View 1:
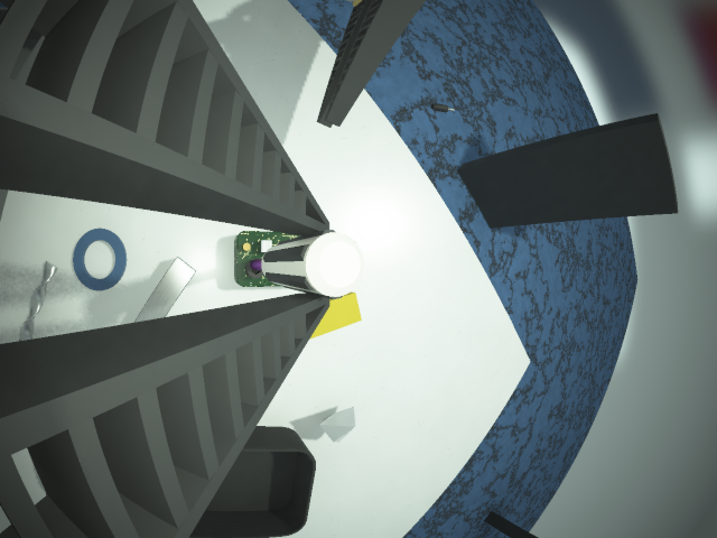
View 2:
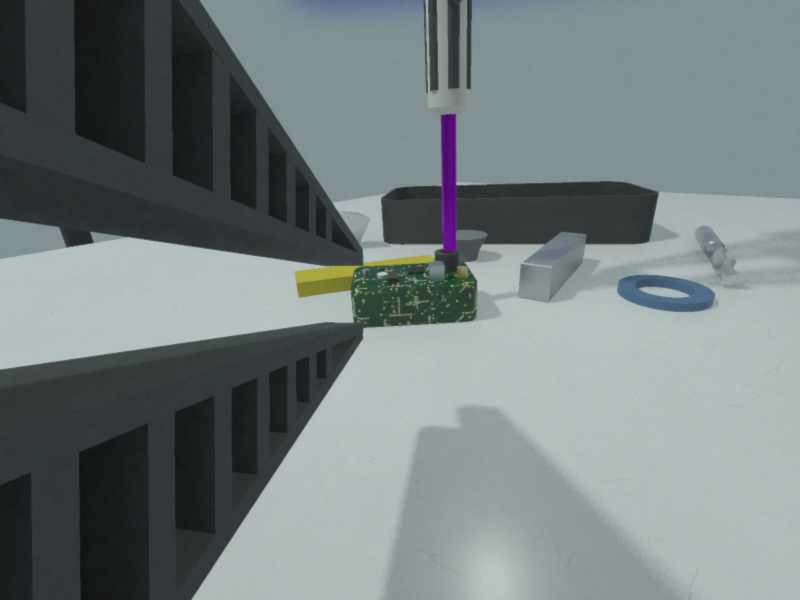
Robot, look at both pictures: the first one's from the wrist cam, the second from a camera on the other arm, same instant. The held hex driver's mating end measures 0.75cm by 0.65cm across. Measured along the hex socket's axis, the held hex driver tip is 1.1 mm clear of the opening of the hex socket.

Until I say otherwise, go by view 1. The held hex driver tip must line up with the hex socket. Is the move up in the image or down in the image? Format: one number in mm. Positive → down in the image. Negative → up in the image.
3.1
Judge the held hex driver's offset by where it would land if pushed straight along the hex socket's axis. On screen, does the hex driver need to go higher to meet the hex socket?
No
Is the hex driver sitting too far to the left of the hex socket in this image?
Yes
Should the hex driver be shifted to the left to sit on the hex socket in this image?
No
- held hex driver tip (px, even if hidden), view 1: [254, 264]
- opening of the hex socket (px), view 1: [256, 269]
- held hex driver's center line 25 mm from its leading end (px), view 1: [261, 264]
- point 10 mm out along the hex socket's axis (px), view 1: [258, 269]
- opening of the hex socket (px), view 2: [446, 251]
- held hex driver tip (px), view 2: [449, 250]
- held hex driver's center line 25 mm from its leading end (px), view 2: [449, 204]
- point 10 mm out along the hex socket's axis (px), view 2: [446, 233]
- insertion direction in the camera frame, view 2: [0.04, 0.92, 0.38]
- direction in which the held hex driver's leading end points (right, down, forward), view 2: [0.06, 0.92, 0.38]
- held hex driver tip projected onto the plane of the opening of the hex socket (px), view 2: [449, 252]
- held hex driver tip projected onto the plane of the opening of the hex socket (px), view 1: [254, 264]
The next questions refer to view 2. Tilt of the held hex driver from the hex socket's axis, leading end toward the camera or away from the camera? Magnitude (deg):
0°
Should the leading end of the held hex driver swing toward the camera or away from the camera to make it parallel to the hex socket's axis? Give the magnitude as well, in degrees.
0°
